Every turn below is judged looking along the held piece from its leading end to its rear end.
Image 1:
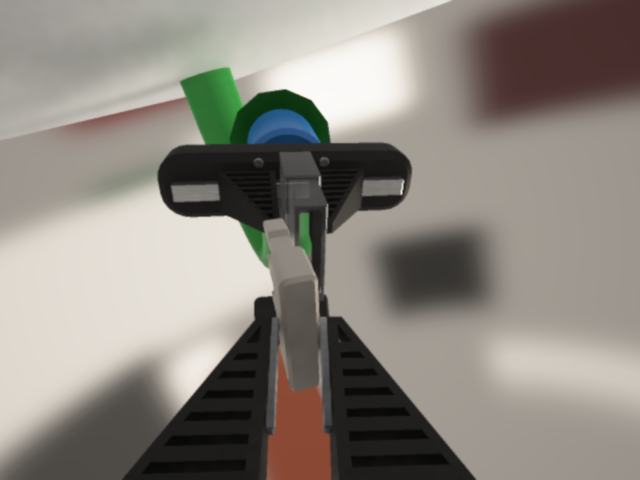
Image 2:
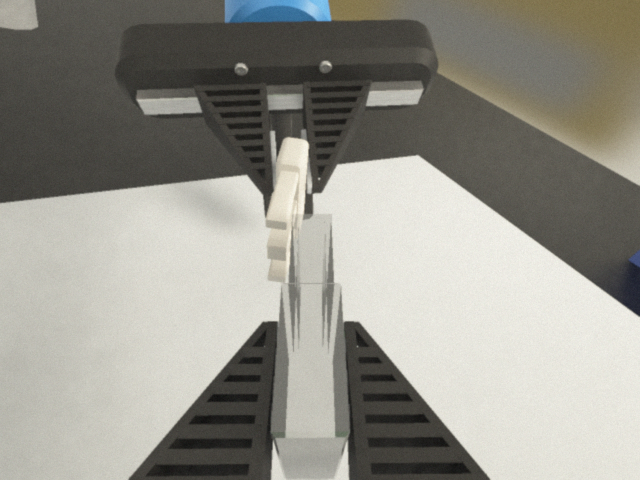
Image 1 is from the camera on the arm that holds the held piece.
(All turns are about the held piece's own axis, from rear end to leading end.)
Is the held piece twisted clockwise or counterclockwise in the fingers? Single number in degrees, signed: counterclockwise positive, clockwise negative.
-4
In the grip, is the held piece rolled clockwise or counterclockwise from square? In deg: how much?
4 degrees clockwise
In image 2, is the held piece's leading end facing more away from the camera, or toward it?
Toward
